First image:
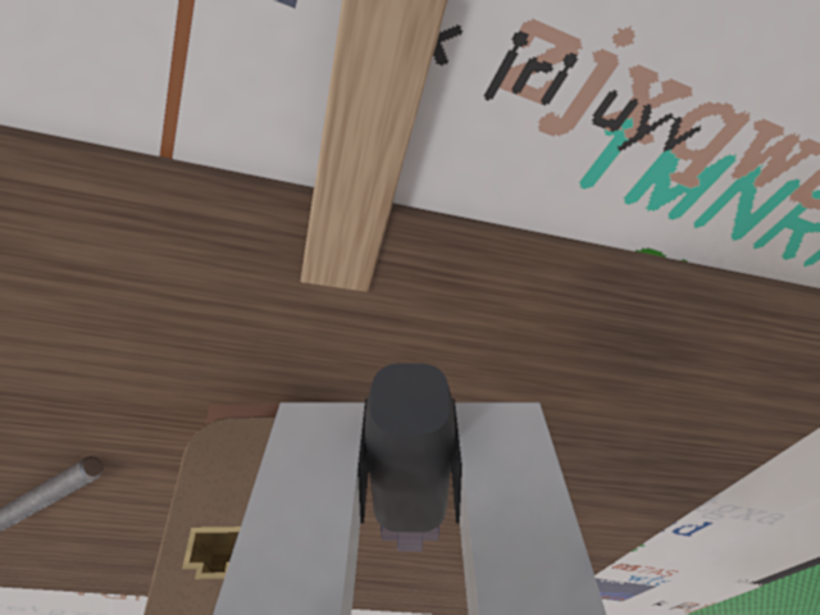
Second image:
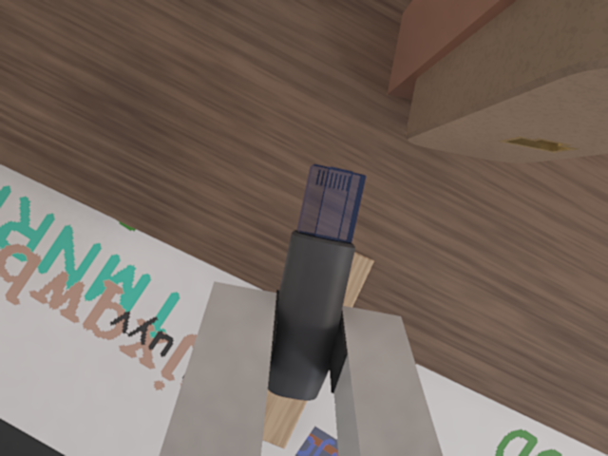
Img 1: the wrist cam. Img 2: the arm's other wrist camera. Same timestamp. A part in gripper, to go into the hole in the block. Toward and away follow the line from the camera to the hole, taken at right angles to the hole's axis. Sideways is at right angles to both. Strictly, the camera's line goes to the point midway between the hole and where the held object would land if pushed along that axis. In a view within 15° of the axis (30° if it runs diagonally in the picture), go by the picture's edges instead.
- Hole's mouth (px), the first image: (218, 547)
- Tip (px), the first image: (409, 525)
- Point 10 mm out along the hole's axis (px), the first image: (206, 530)
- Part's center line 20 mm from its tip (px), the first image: (409, 483)
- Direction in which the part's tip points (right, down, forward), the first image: [0.00, 0.65, 0.76]
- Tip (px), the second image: (337, 169)
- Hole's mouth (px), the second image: (537, 144)
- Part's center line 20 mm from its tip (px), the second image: (318, 259)
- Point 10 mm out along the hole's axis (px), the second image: (528, 188)
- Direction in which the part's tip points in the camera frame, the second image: [0.21, -0.98, -0.06]
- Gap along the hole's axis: 14 mm
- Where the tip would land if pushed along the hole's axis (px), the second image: (350, 104)
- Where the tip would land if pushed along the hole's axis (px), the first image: (411, 549)
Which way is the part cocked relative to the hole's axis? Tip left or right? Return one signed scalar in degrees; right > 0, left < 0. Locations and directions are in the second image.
1
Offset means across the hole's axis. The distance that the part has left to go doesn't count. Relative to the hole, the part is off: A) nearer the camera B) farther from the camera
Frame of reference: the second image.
A
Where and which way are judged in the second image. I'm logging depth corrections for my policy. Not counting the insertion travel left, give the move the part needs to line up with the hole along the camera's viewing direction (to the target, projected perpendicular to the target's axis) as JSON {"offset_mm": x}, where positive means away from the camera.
{"offset_mm": 16}
